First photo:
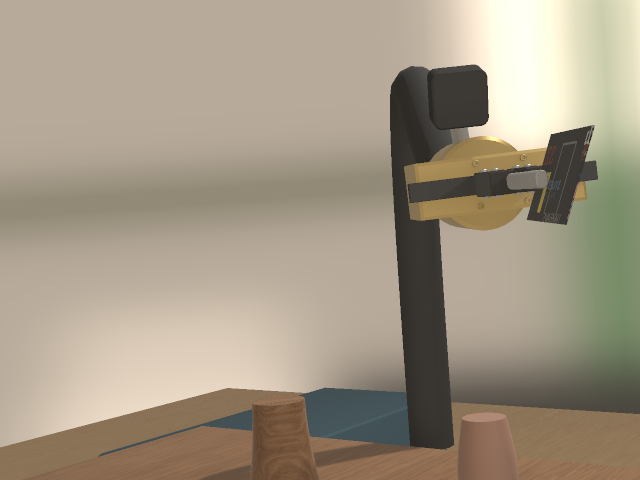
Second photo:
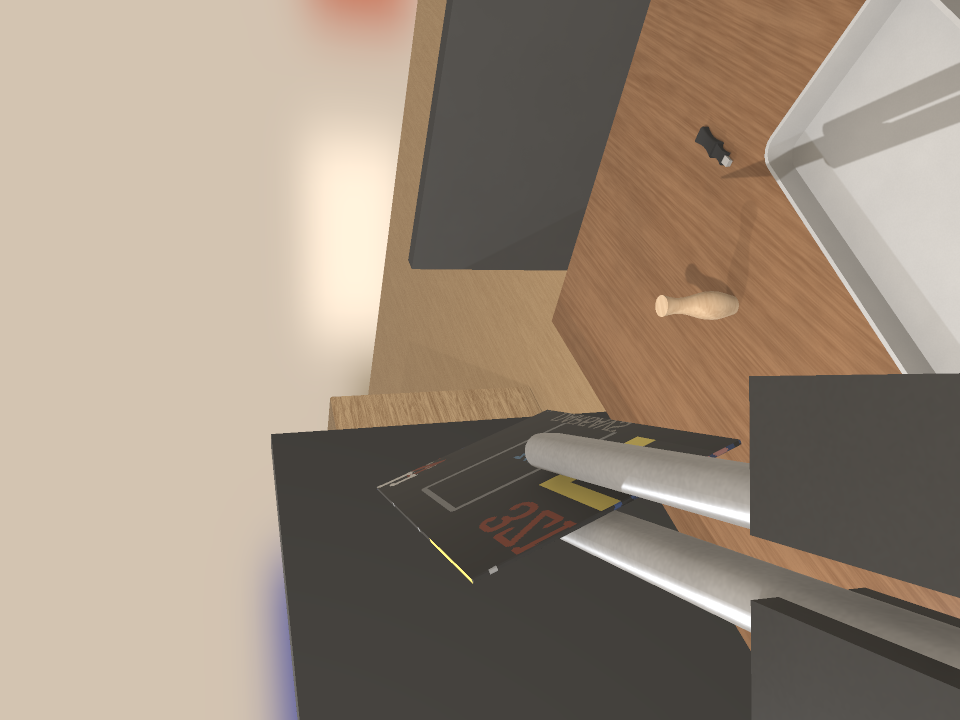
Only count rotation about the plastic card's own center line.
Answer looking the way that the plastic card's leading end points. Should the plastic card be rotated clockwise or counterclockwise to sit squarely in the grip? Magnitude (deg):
23° clockwise
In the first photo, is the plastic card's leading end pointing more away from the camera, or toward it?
toward
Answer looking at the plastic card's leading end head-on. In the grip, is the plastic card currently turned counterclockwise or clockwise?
clockwise
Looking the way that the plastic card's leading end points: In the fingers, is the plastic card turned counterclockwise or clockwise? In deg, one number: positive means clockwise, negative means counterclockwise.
-23
